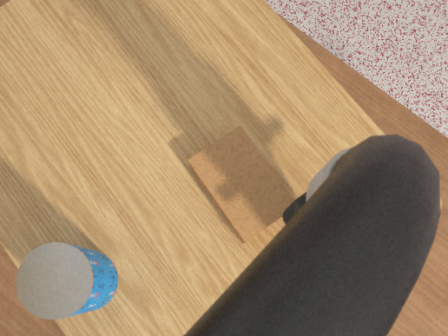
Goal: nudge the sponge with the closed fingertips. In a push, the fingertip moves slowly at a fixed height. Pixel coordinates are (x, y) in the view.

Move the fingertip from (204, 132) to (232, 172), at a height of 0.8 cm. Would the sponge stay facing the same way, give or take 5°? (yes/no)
yes
